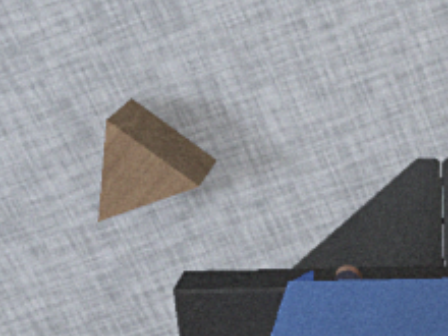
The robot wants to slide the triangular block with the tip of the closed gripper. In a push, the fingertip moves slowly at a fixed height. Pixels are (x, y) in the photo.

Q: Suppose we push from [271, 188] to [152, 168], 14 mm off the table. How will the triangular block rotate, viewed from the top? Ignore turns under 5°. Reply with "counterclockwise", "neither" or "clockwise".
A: neither

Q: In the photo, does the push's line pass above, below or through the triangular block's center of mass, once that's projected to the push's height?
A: Through it
